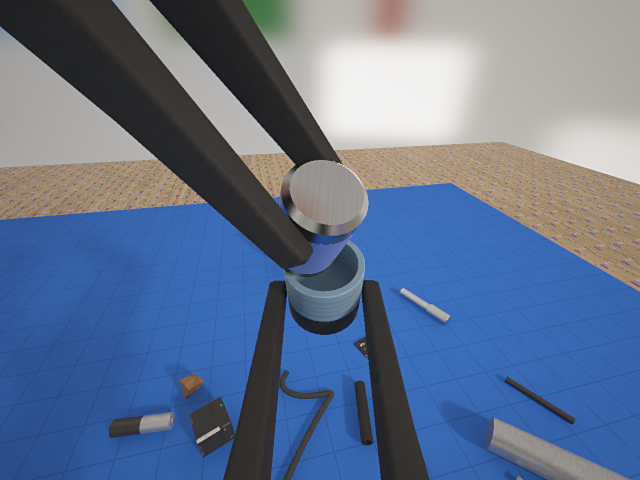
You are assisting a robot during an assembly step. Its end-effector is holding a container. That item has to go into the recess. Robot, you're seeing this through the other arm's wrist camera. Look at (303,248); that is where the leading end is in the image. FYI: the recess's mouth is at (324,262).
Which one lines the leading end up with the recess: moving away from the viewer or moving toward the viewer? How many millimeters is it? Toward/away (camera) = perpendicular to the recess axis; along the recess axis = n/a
4 mm toward
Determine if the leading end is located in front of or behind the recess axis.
Behind
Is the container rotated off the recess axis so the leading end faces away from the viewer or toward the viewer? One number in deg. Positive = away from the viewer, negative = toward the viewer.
19.4
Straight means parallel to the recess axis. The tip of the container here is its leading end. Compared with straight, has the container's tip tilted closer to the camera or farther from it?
Farther from the camera.
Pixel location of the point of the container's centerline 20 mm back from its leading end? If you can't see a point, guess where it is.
(313,224)
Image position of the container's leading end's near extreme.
(301,273)
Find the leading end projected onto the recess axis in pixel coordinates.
(324,255)
